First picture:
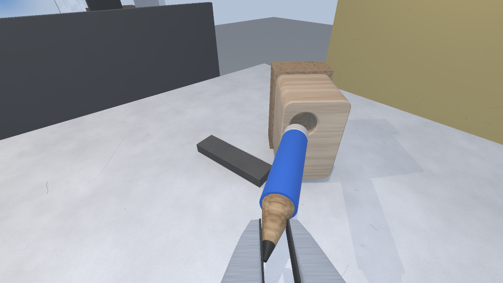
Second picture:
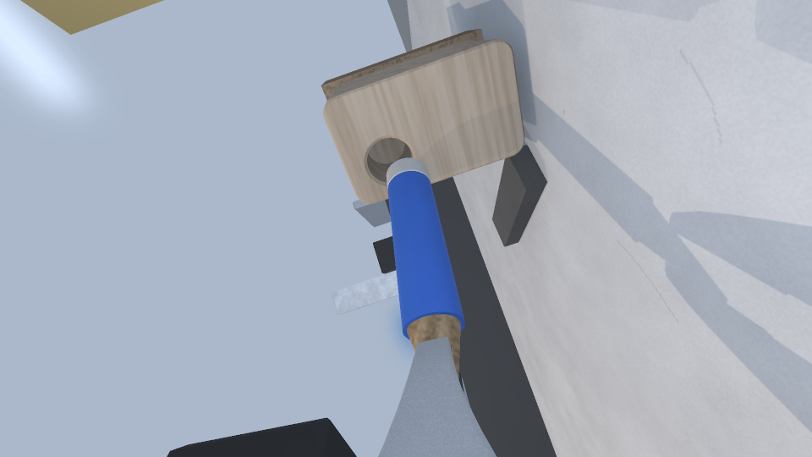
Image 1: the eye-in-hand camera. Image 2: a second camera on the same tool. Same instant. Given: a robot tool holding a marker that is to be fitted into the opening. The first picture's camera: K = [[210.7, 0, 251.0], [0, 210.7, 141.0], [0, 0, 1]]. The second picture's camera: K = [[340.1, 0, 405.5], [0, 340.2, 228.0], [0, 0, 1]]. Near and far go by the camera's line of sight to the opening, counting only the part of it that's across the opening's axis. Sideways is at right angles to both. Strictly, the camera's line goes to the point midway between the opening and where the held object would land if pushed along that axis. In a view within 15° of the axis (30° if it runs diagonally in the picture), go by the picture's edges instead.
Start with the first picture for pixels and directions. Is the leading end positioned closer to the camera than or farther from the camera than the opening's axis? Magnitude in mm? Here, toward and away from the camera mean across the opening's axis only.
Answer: 2.4 mm farther
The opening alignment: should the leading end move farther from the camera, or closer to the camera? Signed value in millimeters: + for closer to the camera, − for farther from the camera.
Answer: 2.4
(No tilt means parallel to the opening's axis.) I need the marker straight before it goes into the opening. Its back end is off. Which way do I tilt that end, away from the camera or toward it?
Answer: Away from the camera.
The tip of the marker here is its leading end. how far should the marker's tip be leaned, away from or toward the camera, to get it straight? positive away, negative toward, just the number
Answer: -13°
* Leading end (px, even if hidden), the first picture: [296, 134]
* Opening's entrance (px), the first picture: [303, 125]
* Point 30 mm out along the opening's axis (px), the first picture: [313, 150]
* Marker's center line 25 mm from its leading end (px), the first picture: [291, 151]
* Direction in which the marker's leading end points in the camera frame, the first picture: [0.29, -0.50, 0.82]
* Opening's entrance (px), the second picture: [390, 161]
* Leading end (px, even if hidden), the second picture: [407, 174]
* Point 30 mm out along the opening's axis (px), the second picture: [397, 185]
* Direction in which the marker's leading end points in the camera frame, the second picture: [-0.10, -0.72, 0.69]
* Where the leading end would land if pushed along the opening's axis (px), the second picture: [405, 170]
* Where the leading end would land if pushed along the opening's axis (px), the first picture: [295, 130]
